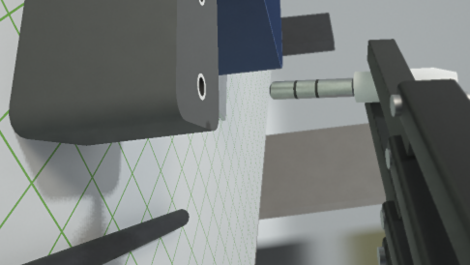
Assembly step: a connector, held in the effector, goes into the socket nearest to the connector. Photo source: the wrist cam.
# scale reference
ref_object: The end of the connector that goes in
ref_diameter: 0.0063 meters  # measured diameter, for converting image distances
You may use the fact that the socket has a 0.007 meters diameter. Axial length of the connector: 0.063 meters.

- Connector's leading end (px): [271, 90]
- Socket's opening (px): [201, 86]
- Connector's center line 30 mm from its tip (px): [356, 87]
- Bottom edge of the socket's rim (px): [202, 96]
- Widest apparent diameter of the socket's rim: 20 px
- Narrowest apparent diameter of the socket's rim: 6 px
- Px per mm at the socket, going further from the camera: 0.8
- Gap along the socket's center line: 24.4 mm
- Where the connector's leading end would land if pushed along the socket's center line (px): [200, 98]

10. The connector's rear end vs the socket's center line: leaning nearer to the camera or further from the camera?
Nearer

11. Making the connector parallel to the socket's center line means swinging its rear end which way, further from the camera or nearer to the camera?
Further

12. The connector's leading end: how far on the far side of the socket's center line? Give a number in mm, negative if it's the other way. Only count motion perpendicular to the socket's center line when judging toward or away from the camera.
-2.1

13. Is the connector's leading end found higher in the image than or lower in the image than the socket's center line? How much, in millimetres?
Lower, 4.1 mm

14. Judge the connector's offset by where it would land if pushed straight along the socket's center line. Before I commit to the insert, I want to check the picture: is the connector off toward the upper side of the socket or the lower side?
It's off toward the lower side in the picture.
